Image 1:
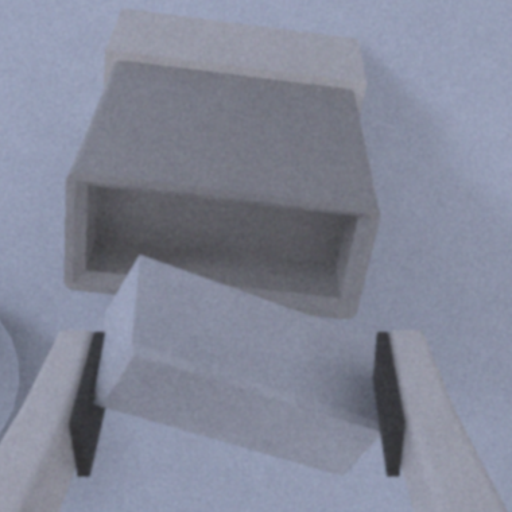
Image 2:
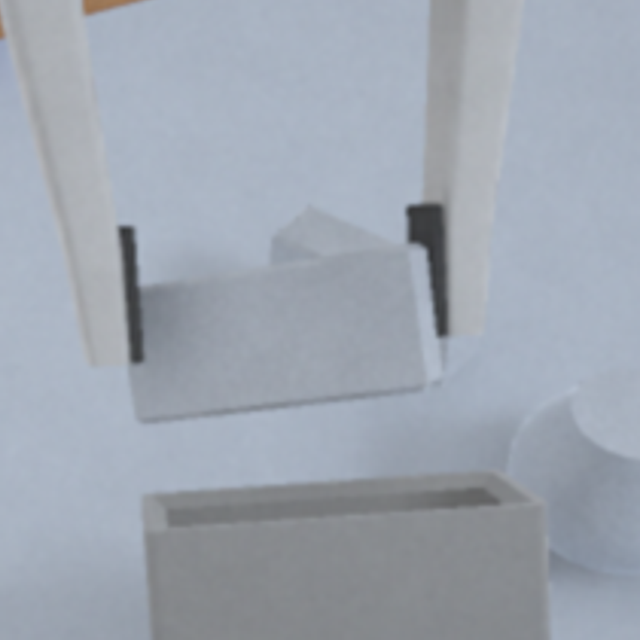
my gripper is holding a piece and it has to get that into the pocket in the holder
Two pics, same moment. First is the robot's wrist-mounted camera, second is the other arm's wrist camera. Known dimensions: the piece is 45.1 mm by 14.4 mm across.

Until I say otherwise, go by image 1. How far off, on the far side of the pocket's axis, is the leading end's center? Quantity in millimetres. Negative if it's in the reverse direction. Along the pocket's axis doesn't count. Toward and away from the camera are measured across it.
4.8
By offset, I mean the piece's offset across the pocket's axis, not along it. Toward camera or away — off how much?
4.8 mm away from the camera.
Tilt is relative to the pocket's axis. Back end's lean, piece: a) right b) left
a
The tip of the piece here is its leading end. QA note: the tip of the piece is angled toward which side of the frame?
Left
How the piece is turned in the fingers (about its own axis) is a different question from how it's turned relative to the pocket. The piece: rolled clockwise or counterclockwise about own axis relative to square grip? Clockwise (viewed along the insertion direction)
clockwise
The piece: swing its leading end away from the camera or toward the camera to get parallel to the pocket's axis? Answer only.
away
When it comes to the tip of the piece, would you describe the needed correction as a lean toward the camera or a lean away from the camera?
Away
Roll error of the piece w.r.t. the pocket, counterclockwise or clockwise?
clockwise
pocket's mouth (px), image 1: [218, 249]
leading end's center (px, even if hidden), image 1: [241, 321]
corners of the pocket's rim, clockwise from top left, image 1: [85, 190], [359, 222], [340, 304], [83, 276]
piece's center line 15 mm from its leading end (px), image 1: [244, 388]
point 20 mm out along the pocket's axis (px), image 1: [212, 320]
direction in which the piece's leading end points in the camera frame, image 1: [-0.07, -0.56, 0.82]
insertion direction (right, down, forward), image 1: [0.00, -0.49, 0.87]
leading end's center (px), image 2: [288, 403]
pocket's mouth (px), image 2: [332, 498]
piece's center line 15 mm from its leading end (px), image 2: [274, 306]
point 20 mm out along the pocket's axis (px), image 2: [325, 367]
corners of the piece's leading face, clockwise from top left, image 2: [144, 424], [171, 414], [436, 382], [422, 391]
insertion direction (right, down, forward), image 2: [0.07, 0.99, 0.13]
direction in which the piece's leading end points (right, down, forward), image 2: [0.15, 0.99, 0.05]
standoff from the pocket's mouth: 14.2 mm
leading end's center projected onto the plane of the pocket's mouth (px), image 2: [294, 495]
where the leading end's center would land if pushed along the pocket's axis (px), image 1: [243, 271]
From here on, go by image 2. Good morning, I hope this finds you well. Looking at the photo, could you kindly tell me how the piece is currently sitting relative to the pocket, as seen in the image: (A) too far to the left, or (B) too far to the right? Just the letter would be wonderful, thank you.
A
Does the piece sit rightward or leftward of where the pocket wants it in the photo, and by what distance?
Leftward, 5.8 mm
